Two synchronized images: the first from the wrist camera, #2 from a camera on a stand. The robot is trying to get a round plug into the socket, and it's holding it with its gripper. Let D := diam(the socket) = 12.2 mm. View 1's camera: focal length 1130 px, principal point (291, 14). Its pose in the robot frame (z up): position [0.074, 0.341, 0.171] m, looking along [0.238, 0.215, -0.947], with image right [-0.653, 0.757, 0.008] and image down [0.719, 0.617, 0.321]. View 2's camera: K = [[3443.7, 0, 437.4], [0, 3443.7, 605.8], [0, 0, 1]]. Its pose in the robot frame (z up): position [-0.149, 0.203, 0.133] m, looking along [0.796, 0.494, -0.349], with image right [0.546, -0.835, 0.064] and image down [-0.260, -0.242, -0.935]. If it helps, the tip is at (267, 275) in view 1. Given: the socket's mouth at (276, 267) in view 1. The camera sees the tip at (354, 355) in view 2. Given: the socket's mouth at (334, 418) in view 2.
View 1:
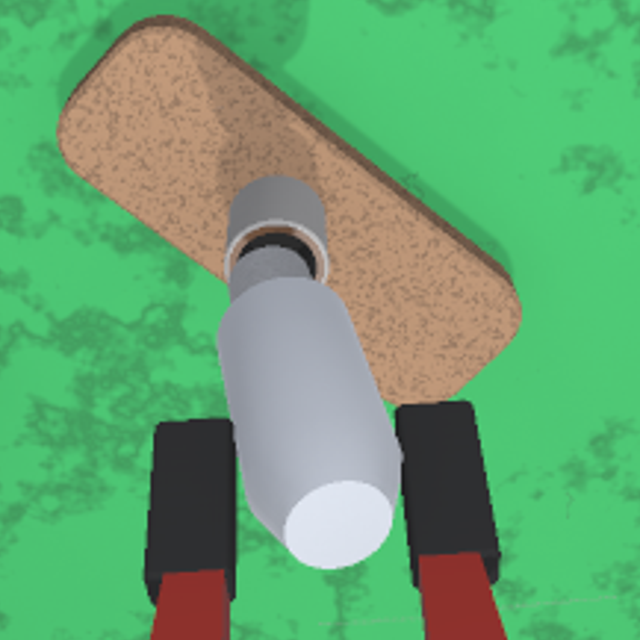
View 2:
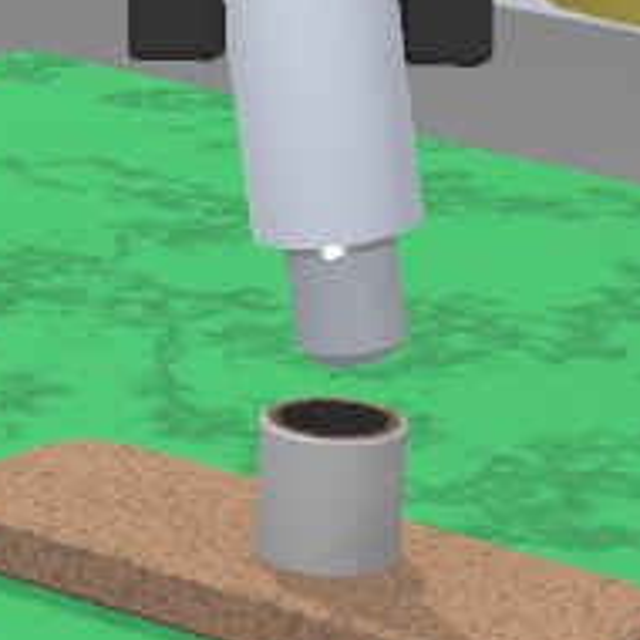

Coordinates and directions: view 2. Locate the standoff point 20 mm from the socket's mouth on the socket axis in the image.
(344, 236)

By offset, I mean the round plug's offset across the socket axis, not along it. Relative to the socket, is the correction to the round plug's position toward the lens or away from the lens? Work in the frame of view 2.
Away from the lens

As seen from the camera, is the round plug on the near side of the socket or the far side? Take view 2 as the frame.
near

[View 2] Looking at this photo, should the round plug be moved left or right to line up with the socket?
It should be moved left.

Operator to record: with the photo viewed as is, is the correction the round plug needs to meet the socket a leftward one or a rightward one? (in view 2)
Leftward

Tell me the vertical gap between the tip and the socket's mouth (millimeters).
8.2

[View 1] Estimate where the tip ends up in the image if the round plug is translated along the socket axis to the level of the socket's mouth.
(267, 246)

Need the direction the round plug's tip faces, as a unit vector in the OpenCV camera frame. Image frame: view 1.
[-0.18, -0.34, 0.92]

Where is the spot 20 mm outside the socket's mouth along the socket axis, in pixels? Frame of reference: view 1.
(275, 347)

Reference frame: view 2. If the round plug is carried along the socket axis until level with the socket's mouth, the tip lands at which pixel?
(350, 429)

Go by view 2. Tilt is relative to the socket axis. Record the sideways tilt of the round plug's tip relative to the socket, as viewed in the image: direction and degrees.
Right, 10°

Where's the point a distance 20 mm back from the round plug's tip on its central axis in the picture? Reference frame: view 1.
(292, 363)

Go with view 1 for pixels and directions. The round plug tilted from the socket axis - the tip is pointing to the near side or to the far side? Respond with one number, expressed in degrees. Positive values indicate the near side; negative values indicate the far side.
1

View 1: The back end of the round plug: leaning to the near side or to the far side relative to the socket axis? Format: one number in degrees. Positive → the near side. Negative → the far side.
-1
